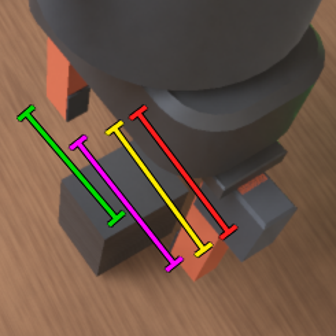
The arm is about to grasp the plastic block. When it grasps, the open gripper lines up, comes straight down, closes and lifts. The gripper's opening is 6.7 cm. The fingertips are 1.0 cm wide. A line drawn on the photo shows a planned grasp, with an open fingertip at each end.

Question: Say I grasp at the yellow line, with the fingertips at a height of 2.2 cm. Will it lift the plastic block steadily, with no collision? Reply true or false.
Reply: true
